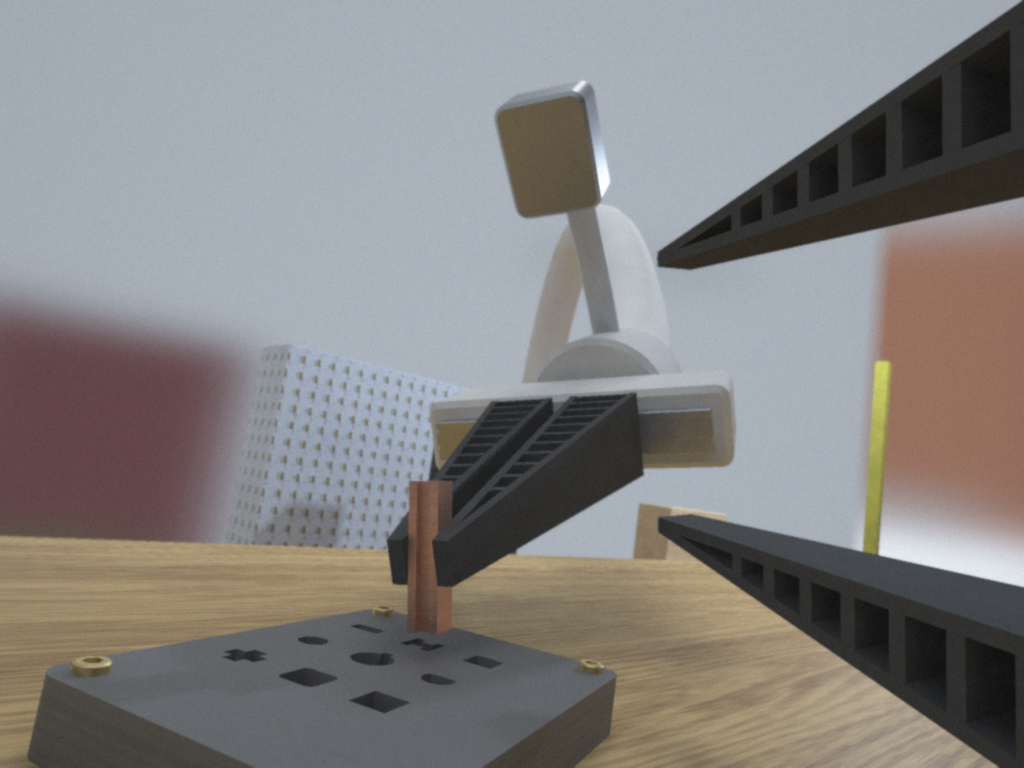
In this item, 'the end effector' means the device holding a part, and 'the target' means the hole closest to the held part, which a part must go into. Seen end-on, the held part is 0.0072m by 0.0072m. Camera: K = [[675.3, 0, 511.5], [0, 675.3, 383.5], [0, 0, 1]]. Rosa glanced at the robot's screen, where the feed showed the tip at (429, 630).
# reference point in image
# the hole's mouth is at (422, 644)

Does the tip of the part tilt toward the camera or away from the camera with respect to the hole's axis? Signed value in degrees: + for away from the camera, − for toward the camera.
-2

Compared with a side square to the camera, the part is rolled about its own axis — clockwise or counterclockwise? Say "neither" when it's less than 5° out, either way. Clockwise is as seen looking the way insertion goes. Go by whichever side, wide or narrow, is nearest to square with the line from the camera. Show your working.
Across its tip, its midline runs from (414, 629) to (444, 631)
Square to the camera, that would run from (412, 631) to (446, 629)
So it's rolled about 27° clockwise
=> clockwise

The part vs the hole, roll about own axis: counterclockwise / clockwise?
counterclockwise

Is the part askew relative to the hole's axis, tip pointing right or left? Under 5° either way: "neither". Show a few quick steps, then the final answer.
Tip at (429, 630)
30 mm back along its center line: (430, 491)
If it were straight, that would be at (450, 492)
The difference has a component of 19.8 px left
At about 4.46 px/mm, that's 19.8 / 4.46 = 4.4 mm
Its top leans asin(4.4 / 30) = 8° that way, so its tip points right
=> right
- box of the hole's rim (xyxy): [400, 638, 445, 650]
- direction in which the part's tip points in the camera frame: [0.01, 0.99, -0.16]
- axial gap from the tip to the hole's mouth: 3.1 mm
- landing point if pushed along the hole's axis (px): (427, 645)
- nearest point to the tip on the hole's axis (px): (425, 629)
